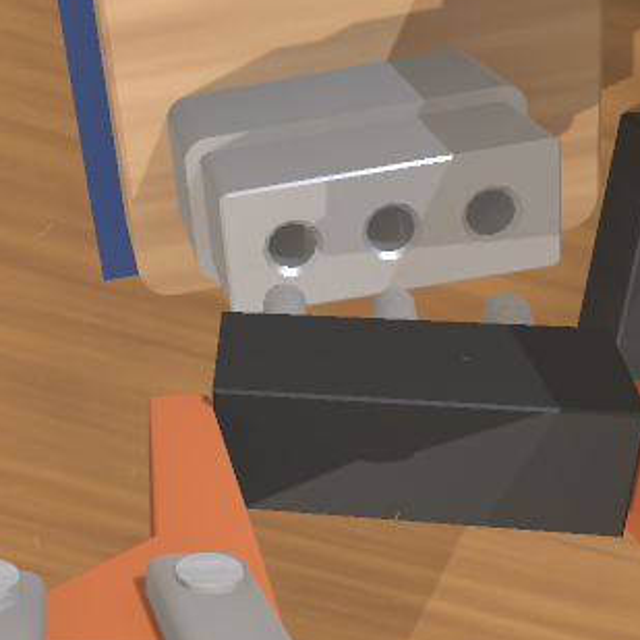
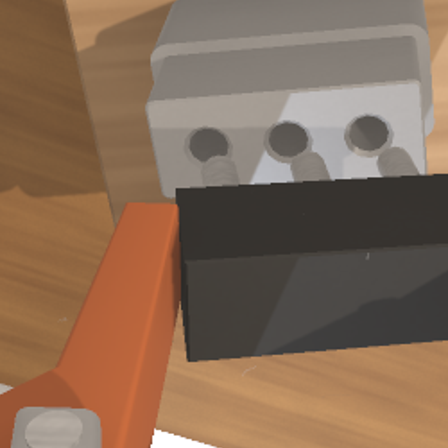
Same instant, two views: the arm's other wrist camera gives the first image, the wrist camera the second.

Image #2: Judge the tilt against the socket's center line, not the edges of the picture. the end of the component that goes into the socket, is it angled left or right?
left
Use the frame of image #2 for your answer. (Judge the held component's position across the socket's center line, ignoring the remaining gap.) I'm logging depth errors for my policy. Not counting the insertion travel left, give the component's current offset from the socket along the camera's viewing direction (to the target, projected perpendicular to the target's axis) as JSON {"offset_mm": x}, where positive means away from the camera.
{"offset_mm": -3.9}
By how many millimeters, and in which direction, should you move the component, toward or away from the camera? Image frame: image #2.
3.9 mm away from the camera
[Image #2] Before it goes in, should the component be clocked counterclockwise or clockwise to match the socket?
counterclockwise
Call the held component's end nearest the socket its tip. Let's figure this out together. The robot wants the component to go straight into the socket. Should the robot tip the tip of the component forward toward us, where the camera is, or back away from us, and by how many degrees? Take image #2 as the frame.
Forward toward us, 2.8 degrees.
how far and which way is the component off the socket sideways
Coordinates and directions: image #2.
3.1 mm right
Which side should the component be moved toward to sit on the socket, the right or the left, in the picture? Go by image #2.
left
